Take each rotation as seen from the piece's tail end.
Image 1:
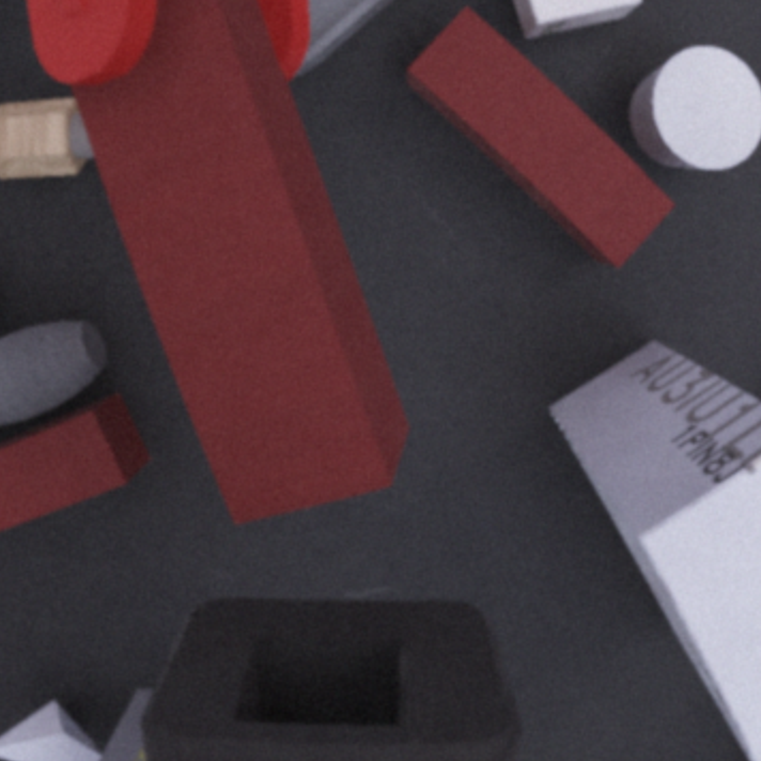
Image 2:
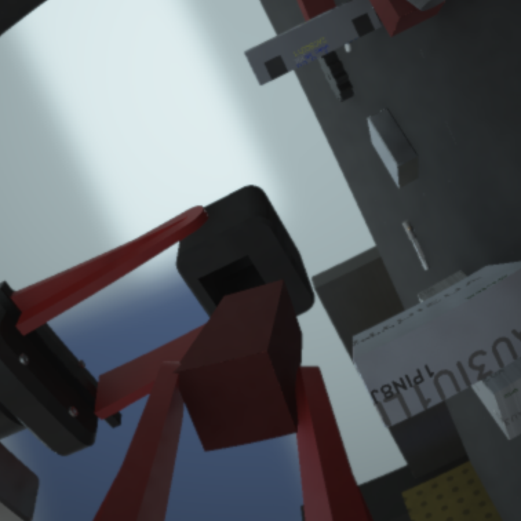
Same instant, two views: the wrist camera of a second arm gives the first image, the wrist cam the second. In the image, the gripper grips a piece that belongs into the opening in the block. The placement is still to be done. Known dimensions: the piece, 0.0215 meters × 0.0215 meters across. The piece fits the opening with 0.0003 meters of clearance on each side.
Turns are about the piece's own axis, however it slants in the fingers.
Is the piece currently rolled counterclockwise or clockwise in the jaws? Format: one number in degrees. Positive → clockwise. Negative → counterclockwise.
-20
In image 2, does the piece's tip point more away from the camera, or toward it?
Away
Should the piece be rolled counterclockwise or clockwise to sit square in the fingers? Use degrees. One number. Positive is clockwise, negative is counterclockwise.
20
